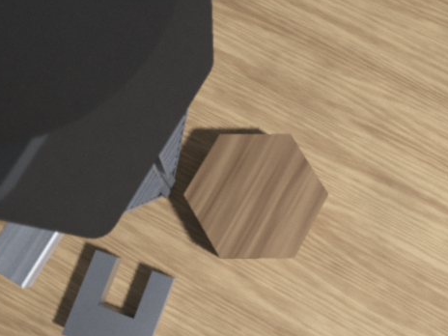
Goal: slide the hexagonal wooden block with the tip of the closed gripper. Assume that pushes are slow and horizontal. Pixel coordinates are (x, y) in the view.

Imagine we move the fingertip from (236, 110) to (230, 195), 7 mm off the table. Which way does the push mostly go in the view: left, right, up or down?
down

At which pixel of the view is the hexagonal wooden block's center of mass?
(254, 197)

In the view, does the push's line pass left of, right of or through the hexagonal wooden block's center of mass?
Left of it

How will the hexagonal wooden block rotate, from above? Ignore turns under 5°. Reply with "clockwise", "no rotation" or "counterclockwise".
counterclockwise
